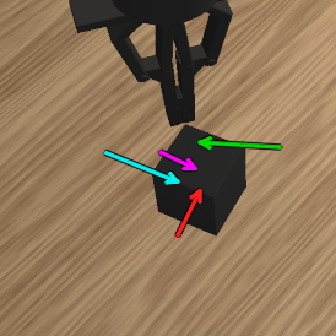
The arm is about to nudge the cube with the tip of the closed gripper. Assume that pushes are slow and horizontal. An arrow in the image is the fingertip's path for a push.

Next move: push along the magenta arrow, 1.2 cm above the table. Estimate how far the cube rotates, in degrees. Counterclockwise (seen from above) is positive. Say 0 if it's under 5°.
-30
